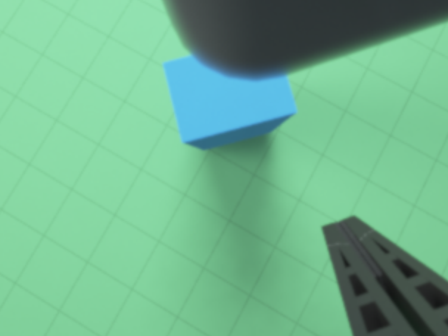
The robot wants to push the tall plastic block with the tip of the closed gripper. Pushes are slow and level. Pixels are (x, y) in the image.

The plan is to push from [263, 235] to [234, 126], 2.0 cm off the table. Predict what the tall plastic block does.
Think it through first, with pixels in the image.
In the image, it goes mostly up.
The center of mass is at [230, 106]. Projected to the push's height, it's at [230, 113].
The push's line passes through the center of mass.
Pushing up, through the center of mass, slides it with almost no turn.
Answer: It slides along with almost no turn.
